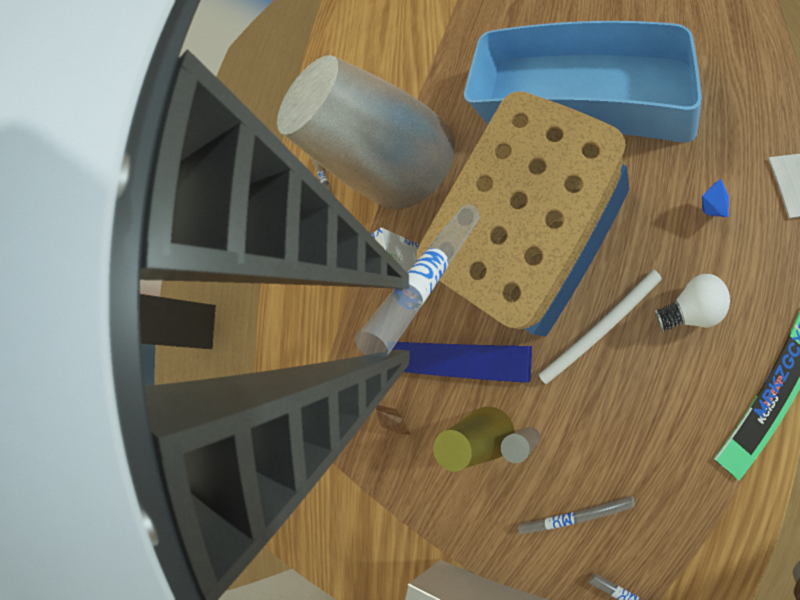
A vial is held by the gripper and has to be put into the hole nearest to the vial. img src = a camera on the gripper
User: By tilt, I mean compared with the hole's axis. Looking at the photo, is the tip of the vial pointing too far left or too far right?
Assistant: It's pointing too far right.
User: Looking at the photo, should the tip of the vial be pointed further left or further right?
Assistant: It should be pointed further left.
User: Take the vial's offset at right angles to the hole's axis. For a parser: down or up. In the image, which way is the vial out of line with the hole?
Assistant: up
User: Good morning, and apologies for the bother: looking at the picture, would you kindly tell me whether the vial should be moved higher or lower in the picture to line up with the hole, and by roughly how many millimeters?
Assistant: Lower, by 2 mm
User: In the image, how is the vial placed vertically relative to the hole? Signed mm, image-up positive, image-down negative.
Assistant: +2 mm
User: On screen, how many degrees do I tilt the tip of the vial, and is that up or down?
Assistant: 36.9°, down
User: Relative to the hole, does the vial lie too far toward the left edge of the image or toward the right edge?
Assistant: It lies too far toward the left edge.
